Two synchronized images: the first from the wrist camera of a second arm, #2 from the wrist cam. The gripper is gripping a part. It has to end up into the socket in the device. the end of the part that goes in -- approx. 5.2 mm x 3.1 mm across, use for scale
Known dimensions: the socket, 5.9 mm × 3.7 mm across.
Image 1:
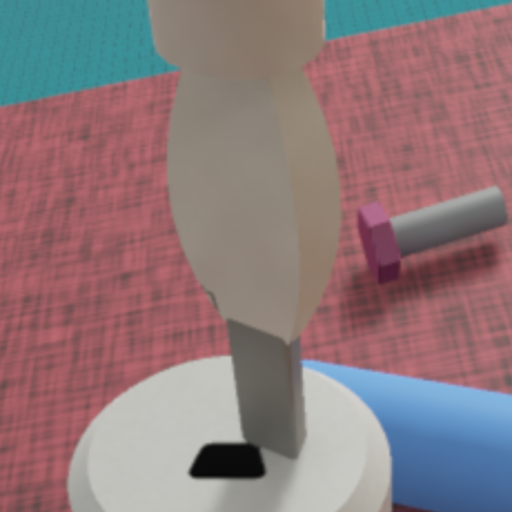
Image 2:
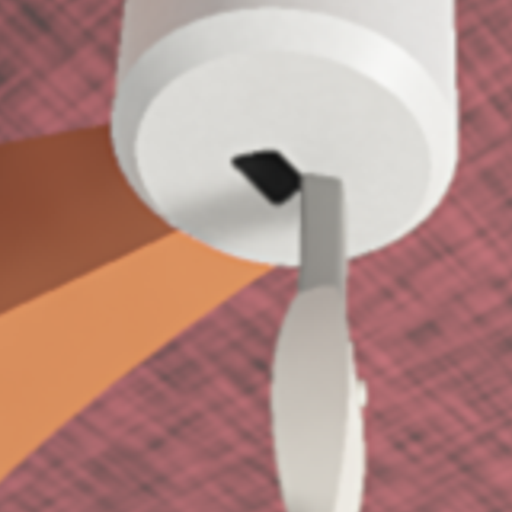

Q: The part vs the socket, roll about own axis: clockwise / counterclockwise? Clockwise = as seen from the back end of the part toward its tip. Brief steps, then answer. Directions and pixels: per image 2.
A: Across its tip, its midline runs from (305, 196) to (345, 194)
Matched to the socket, that would run from (309, 202) to (342, 187)
So it's rolled about 29° clockwise
Answer: Clockwise
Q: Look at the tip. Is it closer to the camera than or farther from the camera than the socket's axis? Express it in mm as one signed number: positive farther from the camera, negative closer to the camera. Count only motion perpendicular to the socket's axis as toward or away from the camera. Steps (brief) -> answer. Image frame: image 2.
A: Image 2: tip at (325, 195), socket at (271, 174)
Image 1: tip at (278, 438), socket at (228, 460)
Let g be the gap along the axis, d the offset away from image 2's camera, and s the offset to the right in image 2
s ≈ 4.1 mm
In image 2 it looks 1.2 mm out along the axis: 0.72 g + 0.69 d - 0.02 s = 1.2
In image 1 it looks 1.2 mm out along the axis: 0.7 g - 0.54 d + 0.47 s = 1.2
Solving: g = 0.2 mm, d = 1.6 mm
Answer: 1.6
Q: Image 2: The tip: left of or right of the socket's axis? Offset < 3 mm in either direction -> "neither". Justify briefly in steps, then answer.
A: Tip at (325, 195), socket at (271, 174)
Gap along the axis ≈ 0.2 mm
Pushed straight in, it lands at (325, 193)
Its miss has a component of 54.5 px right
Scale that way ≈ 13.22 px/mm
Offset = 54.5 / 13.22 = 4.1 mm
Answer: Right
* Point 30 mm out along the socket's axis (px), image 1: (173, 93)
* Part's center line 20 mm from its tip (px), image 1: (257, 220)
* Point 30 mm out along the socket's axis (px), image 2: (255, 510)
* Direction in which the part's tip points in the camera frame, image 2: [-0.03, -0.88, 0.48]
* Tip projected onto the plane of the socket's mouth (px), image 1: (278, 439)
